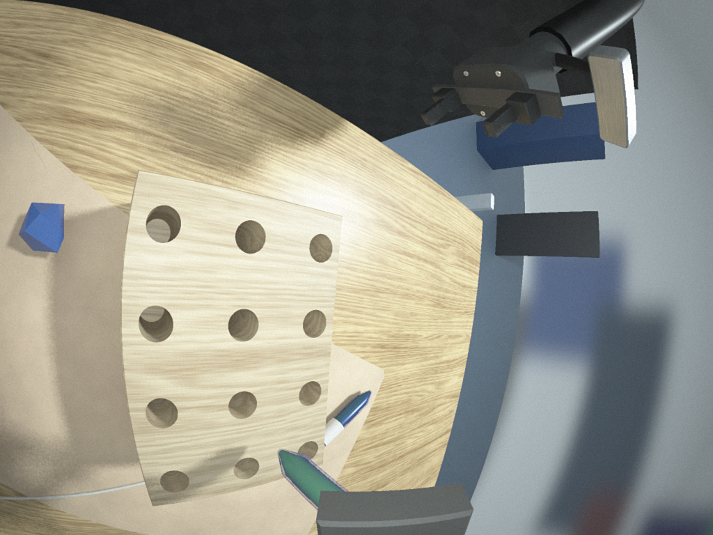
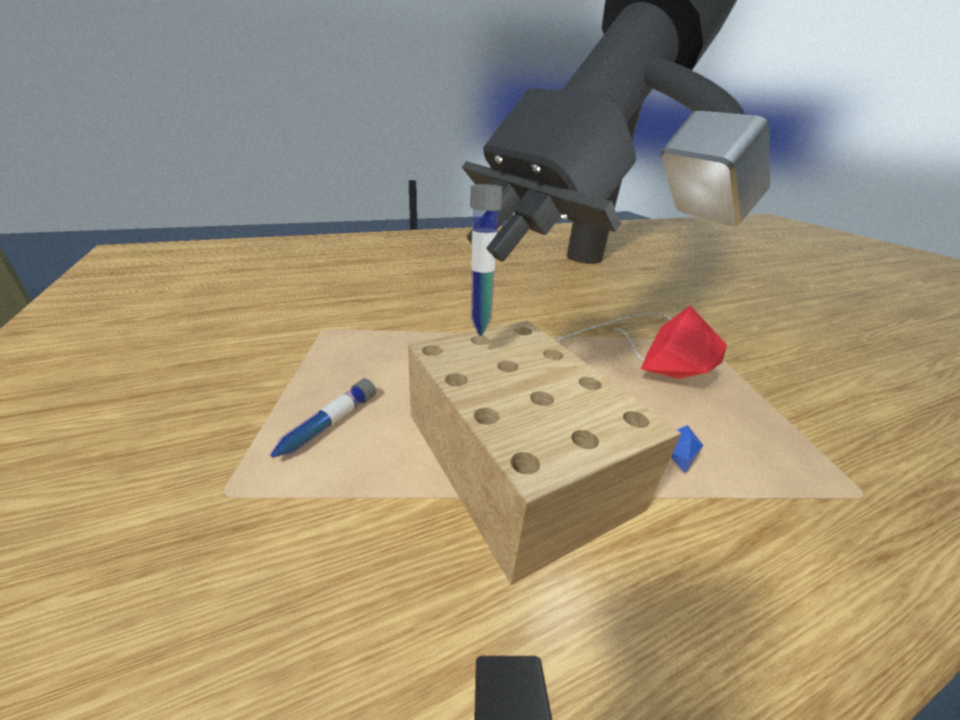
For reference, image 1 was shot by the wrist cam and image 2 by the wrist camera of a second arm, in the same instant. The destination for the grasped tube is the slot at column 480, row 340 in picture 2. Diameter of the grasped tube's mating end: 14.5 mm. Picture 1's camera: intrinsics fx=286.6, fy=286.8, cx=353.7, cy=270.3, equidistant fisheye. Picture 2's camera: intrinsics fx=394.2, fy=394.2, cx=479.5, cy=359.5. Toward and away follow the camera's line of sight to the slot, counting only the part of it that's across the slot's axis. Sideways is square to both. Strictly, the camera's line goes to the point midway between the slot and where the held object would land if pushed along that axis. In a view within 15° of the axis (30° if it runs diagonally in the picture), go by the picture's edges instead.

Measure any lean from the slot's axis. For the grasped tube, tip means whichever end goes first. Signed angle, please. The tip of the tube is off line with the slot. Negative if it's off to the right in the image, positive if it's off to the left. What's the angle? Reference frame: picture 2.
-1.6°
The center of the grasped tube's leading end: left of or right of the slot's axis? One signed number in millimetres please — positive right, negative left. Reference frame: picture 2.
-0.1
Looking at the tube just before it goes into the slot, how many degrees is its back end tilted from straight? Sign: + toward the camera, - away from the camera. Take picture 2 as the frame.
-2.0°
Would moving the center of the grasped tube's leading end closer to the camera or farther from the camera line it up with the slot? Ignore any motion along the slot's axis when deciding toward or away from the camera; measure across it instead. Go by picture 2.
Farther
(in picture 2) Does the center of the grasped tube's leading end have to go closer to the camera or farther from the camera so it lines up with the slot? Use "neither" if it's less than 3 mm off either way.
Farther
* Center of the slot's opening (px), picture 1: (246, 468)
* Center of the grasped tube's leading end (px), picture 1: (280, 451)
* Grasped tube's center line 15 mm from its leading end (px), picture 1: (298, 469)
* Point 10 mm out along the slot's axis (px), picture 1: (254, 479)
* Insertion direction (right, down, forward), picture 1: [-0.68, -0.04, 0.73]
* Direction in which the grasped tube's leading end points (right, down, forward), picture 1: [-0.68, -0.08, 0.73]
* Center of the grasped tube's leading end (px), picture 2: (480, 335)
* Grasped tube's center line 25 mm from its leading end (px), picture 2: (481, 301)
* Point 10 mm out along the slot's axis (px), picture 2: (481, 328)
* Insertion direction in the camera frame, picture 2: [-0.06, 0.84, 0.53]
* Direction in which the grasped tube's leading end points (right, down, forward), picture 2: [-0.03, 0.86, 0.50]
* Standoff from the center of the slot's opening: 16.4 mm
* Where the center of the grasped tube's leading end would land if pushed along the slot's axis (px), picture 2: (479, 355)
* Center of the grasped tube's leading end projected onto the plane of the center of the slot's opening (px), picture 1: (264, 435)
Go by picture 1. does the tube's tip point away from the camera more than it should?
no
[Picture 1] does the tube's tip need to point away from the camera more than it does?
yes
